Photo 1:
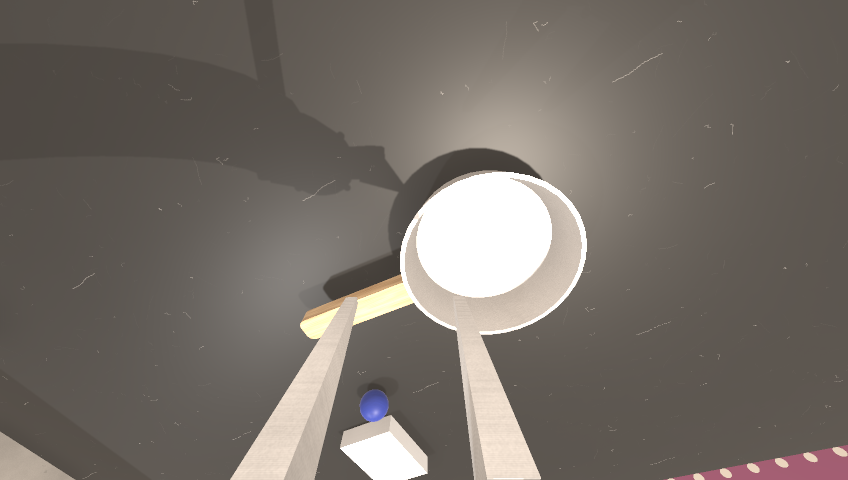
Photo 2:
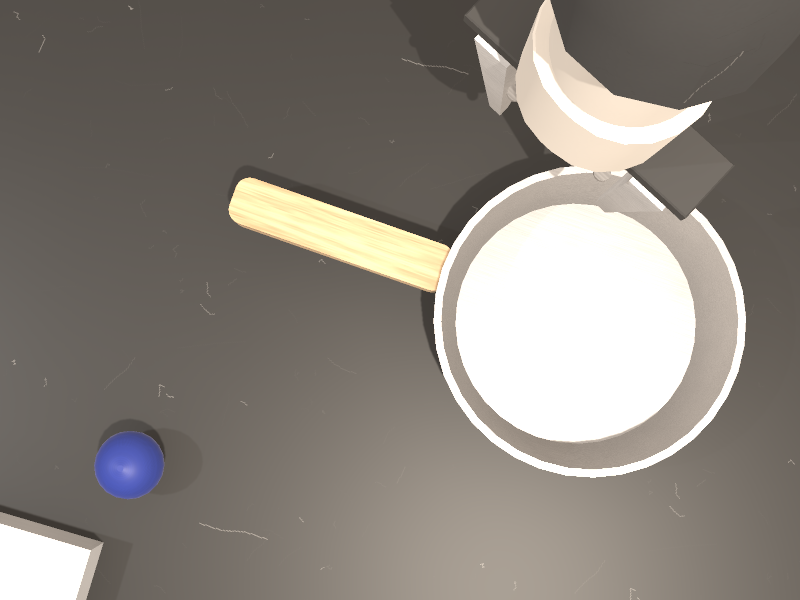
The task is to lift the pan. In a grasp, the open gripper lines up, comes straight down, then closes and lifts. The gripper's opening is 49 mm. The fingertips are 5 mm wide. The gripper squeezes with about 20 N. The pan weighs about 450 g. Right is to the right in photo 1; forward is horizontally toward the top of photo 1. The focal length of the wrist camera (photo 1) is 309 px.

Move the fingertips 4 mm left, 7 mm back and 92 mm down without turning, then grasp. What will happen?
It swings in the fingers, since they grip too far from its center of mass.
